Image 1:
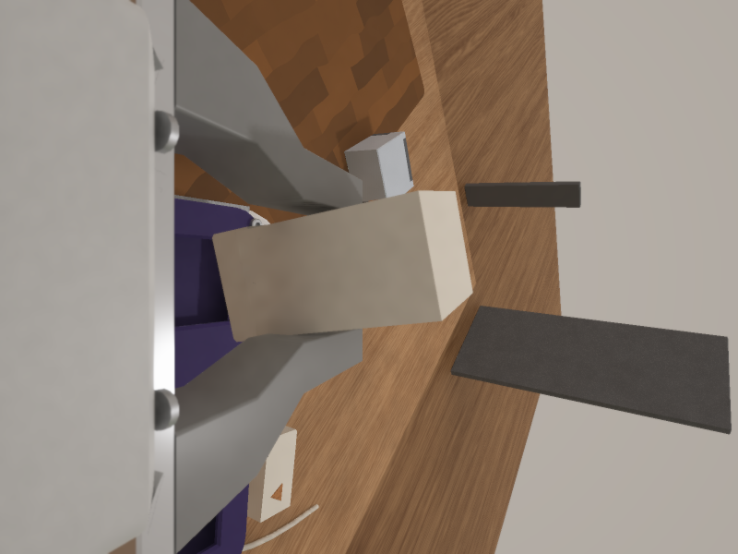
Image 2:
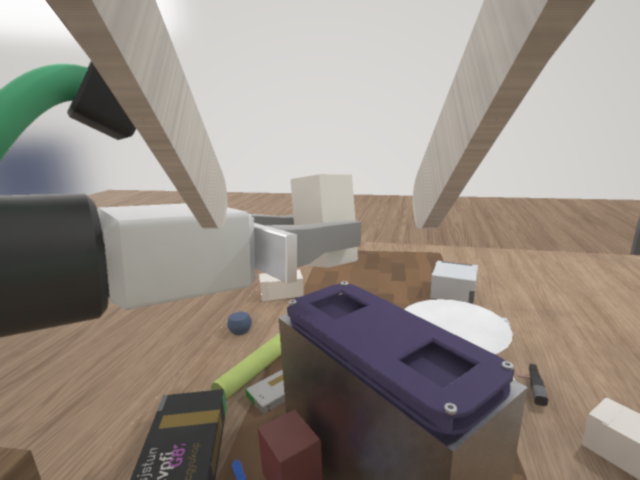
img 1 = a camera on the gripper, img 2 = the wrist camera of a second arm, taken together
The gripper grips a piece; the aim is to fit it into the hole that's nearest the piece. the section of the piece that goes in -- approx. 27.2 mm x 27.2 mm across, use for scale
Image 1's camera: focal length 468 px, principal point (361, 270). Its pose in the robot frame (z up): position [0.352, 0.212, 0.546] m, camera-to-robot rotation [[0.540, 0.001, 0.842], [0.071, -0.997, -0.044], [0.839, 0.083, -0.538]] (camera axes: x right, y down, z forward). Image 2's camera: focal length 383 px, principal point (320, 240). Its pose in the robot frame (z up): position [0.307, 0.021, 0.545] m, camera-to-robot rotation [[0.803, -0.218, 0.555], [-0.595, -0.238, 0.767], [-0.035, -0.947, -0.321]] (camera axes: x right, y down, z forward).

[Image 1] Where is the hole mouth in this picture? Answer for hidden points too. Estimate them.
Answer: (200, 282)
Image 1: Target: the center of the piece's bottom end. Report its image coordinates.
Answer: (255, 280)
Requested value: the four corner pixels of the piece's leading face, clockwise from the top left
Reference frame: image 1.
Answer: (212, 237), (273, 230), (290, 315), (233, 338)
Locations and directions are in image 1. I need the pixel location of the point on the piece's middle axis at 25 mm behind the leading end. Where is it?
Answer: (333, 267)
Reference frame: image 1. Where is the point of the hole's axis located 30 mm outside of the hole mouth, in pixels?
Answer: (270, 292)
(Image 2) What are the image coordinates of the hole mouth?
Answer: (338, 303)
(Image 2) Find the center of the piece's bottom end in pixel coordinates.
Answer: (328, 263)
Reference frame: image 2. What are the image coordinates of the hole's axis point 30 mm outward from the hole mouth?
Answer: (337, 261)
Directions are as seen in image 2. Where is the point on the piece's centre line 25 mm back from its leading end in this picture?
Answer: (325, 224)
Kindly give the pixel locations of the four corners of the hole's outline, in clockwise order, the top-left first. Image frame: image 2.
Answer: (309, 302), (341, 290), (368, 304), (335, 318)
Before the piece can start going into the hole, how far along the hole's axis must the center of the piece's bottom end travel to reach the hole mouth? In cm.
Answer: 2.91 cm
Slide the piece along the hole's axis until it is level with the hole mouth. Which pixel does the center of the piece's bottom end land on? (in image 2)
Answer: (329, 303)
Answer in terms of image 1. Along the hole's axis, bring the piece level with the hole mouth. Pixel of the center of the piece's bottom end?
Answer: (187, 271)
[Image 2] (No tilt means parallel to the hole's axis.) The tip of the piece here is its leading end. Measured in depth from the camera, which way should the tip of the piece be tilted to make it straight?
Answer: Away from the camera
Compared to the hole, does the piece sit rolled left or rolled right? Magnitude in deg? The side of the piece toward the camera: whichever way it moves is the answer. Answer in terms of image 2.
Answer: Right, 9°
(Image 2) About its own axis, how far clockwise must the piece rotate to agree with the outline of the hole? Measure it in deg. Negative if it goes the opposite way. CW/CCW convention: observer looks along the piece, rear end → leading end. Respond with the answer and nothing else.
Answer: 9
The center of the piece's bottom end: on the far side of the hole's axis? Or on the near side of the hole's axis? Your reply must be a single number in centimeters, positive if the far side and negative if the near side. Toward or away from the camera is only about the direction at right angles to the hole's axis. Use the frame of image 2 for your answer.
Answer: -0.04
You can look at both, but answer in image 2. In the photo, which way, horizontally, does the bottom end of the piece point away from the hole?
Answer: Right
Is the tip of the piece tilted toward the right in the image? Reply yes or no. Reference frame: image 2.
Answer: yes
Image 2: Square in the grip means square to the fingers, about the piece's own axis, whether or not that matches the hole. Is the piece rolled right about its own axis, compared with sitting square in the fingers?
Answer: Yes
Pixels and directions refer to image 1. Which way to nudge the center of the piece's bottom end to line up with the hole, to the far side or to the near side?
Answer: Far side
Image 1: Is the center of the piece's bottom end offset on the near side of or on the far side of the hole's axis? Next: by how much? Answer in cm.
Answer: Near side, 0.55 cm
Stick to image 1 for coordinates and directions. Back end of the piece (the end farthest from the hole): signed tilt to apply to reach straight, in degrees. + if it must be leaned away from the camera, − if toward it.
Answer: -5°
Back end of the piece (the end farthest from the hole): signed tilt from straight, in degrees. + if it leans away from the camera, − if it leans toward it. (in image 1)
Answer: 5°
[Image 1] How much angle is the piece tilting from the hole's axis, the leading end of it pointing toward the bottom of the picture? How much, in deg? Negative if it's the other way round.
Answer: 13
